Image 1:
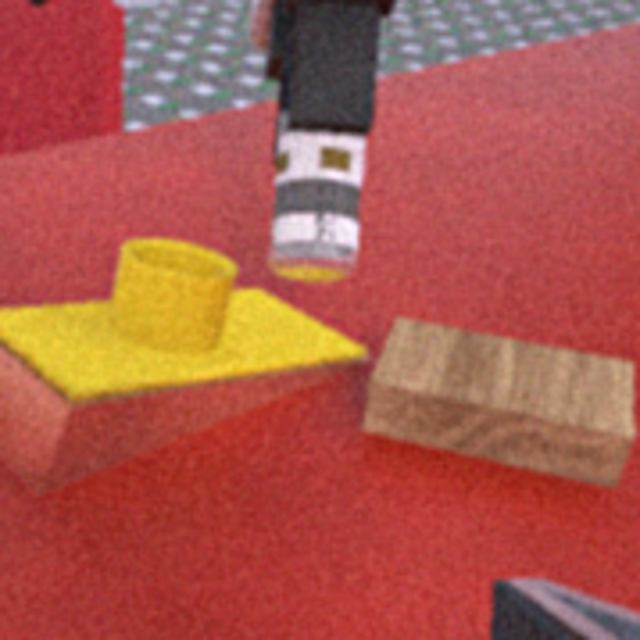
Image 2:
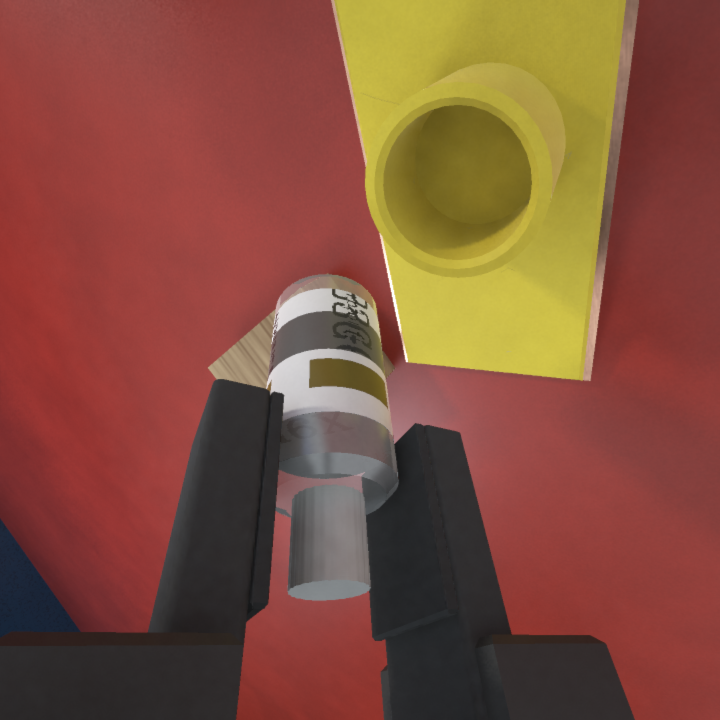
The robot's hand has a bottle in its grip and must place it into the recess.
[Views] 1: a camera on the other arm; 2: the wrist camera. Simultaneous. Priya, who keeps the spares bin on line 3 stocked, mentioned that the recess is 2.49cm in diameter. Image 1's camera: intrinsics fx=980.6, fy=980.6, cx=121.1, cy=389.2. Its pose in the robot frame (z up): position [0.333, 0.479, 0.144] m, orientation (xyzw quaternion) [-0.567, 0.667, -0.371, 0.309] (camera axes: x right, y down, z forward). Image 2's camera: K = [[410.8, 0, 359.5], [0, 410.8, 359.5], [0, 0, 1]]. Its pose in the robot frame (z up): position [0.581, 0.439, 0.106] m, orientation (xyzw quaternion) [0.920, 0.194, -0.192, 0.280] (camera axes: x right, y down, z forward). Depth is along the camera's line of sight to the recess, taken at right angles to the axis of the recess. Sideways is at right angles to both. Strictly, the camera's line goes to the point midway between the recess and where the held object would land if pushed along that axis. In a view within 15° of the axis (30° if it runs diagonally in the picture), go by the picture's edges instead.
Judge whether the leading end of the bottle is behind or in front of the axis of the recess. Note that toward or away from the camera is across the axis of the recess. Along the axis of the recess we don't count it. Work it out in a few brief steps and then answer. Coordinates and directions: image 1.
Image 1: leading end at [311, 273], recess at [179, 258]
Image 2: leading end at [326, 309], recess at [449, 193]
Let g be the gap along the axis, d the offset away from image 1's camera, and s the offset to the right in image 1
s ≈ 34.0 mm
In image 1 it looks 2.9 mm out along the axis: 0.96 g + 0.29 d - 0.02 s = 2.9
In image 2 it looks -5.0 mm across the axis (right is positive): 1.0 d = -5.0
Solving: g = 5.2 mm, d = -5.0 mm
Answer: In front

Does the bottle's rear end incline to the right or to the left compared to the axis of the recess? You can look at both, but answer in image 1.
Left

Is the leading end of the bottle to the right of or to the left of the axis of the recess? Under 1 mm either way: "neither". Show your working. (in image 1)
Leading end at [311, 273], recess at [179, 258]
Gap along the axis ≈ 5.2 mm
Pushed straight in, it lands at [306, 293]
Its miss has a component of 131.4 px to the right
Scale that way ≈ 3.86 px/mm
Offset = 131.4 / 3.86 = 34.0 mm
Answer: Right

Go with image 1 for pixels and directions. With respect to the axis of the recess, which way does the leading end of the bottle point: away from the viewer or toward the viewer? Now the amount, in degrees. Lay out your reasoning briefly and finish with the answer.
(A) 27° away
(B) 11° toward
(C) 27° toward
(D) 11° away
If it were straight, the bottle would be seen about 74° from end-on
It's seen about 101° from end-on
Its rear end leans 101 - 74 = 27° away from the viewer, so its leading end points toward the viewer
Answer: C
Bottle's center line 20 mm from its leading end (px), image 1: [317, 196]
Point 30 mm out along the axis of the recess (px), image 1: [203, 145]
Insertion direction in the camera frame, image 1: [-0.18, 0.89, 0.42]
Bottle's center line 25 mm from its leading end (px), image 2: [327, 403]
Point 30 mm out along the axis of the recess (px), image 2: [377, 282]
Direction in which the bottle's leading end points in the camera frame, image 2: [-0.06, -0.75, 0.66]
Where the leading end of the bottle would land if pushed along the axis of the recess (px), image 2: [337, 296]

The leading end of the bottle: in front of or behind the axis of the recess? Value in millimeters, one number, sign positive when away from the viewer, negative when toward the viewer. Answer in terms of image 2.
34.2

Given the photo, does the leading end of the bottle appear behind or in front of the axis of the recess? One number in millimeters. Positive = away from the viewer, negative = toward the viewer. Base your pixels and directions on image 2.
34.2

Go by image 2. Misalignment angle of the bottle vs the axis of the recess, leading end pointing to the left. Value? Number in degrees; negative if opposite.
27

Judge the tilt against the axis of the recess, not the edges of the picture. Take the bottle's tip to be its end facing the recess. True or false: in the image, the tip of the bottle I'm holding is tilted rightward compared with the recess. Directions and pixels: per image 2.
False
